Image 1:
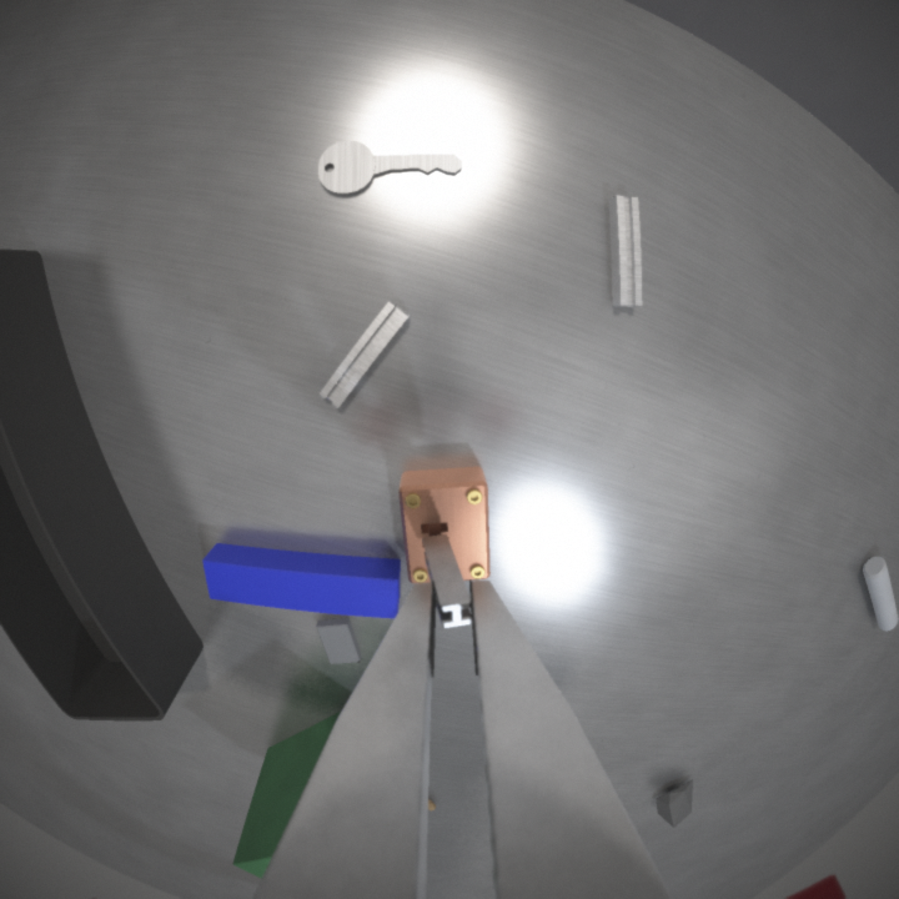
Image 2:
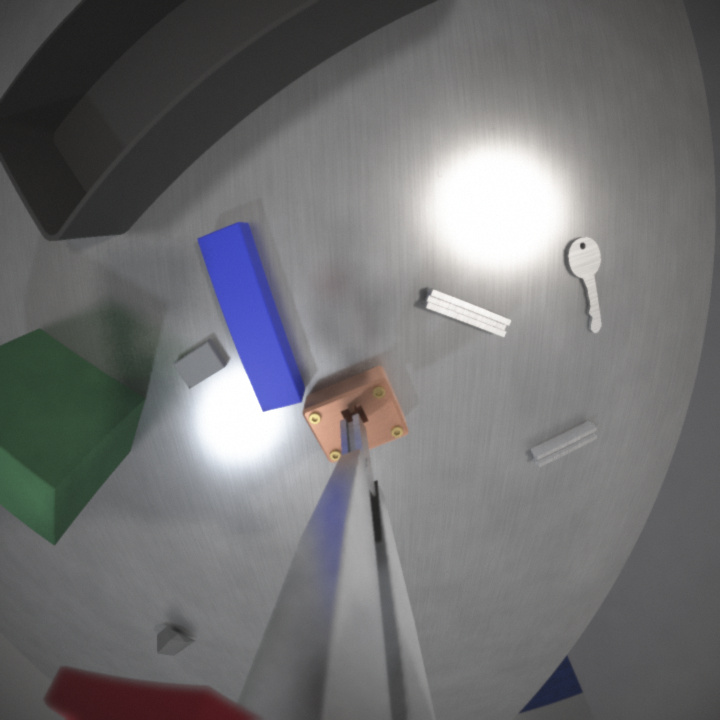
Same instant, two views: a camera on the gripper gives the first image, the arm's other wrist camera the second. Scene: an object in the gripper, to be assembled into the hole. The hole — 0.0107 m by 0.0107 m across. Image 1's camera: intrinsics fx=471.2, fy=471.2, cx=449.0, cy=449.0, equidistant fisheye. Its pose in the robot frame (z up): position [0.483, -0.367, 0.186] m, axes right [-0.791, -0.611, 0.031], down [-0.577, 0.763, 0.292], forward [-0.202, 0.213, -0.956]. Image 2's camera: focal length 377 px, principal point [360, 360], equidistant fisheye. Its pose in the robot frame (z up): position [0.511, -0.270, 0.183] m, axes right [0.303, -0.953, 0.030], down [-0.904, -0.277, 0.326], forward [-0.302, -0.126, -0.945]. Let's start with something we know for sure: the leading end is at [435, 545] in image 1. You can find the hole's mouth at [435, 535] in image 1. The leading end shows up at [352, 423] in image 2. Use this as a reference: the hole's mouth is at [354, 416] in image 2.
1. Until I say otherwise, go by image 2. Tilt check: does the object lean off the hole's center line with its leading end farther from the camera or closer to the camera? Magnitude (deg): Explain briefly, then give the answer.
If it were straight, the object would be seen about 29° from end-on
It's seen about 36° from end-on
Its back end leans 36 - 29 = 7° farther from the camera, so its leading end points closer to the camera
So: 7° closer
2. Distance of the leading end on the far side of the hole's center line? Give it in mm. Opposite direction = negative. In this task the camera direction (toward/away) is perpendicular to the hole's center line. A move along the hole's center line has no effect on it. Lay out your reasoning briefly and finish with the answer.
Image 2: leading end at [352, 423], hole at [354, 416]
Image 1: leading end at [435, 545], hole at [435, 535]
Let g be the gap along the axis, d the offset away from image 2's camera, and s the offset to the right in image 2
s ≈ -0.9 mm
In image 2 it looks 3.4 mm out along the axis: 0.46 g + 0.89 d = 3.4
In image 1 it looks 0.1 mm across the axis (right is positive): 0.95 d + 0.32 s = 0.1
Solving: g = 6.6 mm, d = 0.4 mm
So: 0.4
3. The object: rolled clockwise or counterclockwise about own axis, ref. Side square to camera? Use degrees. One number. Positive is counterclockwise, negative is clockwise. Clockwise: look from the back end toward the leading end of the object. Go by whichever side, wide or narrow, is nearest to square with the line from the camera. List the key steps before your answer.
Across its leading end, its midline runs from [345, 426] to [360, 420]
Square to the camera, that would run from [344, 424] to [361, 422]
So it's rolled about 19° counterclockwise
So: 19
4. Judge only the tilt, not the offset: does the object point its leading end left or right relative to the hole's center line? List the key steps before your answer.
Leading end at [352, 423]
10 mm back along its center line: [354, 436]
If it were straight, that would be at [353, 434]
The difference has a component of 0.9 px right
At about 2.21 px/mm, that's 0.9 / 2.21 = 0.4 mm
Its back end leans asin(0.4 / 10) = 2° that way, so its leading end points left
So: Left
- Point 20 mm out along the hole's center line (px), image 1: [435, 560]
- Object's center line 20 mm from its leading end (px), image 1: [443, 572]
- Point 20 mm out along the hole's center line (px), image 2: [355, 437]
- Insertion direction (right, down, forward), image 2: [-0.03, -0.33, 0.94]
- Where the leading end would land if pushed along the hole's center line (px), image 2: [352, 417]
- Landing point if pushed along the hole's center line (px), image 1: [435, 537]
